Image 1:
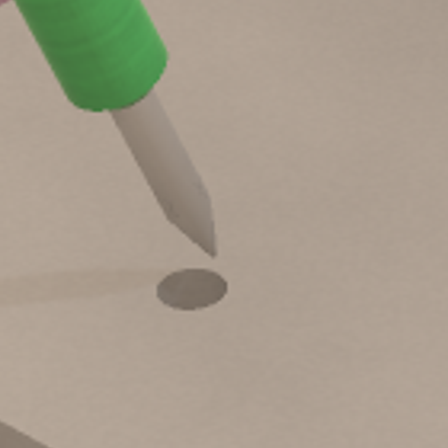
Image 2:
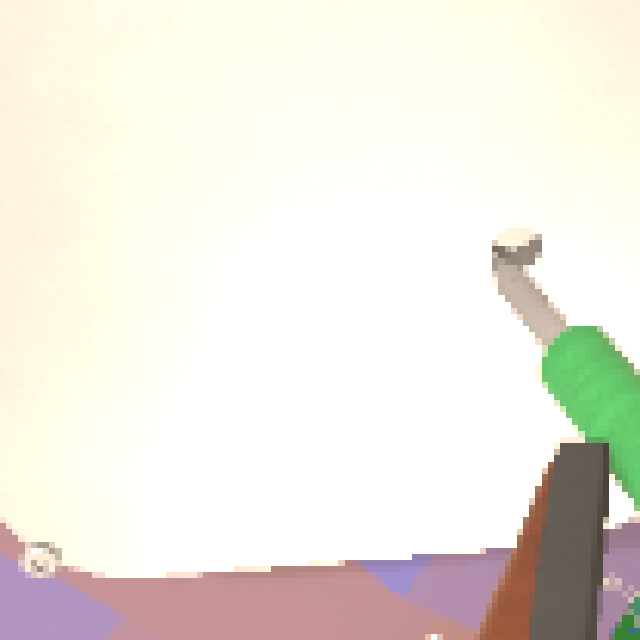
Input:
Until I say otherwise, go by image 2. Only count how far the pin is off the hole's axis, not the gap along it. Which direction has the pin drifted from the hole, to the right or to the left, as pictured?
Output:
It has drifted to the left.
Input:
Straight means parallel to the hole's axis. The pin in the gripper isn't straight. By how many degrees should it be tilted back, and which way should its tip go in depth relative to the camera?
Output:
10°, tip away from the camera
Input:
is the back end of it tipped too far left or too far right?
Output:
right
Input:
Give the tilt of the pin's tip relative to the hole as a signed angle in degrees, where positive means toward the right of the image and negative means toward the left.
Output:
-17°
